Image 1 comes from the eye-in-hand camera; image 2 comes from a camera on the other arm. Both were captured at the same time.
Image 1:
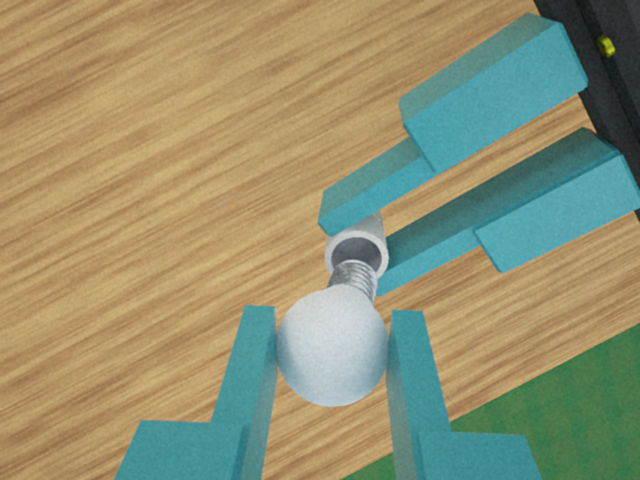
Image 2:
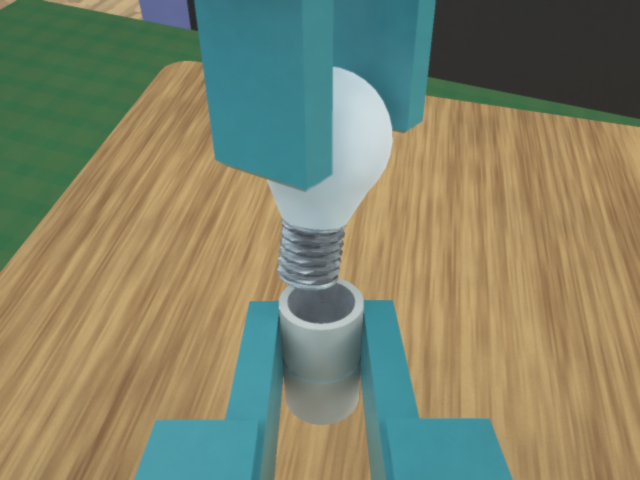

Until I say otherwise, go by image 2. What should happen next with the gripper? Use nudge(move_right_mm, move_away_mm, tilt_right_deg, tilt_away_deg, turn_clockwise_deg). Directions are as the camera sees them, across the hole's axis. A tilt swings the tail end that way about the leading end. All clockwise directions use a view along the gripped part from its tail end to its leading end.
nudge(2.9, -2.6, -7, -10, 0)
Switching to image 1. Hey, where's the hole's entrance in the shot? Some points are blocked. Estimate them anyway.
[356, 259]
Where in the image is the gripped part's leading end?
[355, 278]
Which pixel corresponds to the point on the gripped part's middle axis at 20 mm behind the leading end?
[341, 320]
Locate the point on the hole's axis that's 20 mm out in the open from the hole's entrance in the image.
[358, 297]
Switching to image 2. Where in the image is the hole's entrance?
[321, 300]
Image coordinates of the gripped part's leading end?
[308, 276]
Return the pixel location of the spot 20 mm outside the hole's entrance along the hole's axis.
[320, 223]
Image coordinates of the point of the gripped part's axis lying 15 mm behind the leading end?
[314, 213]
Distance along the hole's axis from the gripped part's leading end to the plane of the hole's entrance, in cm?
0.49 cm
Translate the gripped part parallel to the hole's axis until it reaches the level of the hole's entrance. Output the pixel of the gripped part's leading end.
[308, 293]
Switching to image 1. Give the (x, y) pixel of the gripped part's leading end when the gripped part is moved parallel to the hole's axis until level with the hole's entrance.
[354, 270]
